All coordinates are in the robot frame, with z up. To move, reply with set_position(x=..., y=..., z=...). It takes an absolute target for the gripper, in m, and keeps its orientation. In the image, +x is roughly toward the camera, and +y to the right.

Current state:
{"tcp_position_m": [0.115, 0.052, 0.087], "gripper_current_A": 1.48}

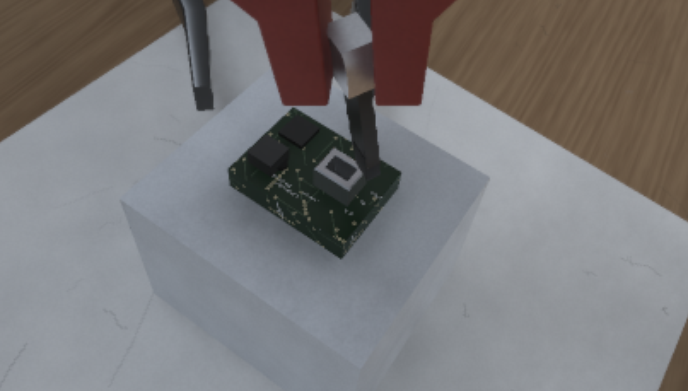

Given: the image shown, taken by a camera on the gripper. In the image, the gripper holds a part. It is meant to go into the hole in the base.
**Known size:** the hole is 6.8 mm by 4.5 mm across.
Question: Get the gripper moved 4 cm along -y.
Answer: set_position(x=0.115, y=0.012, z=0.087)
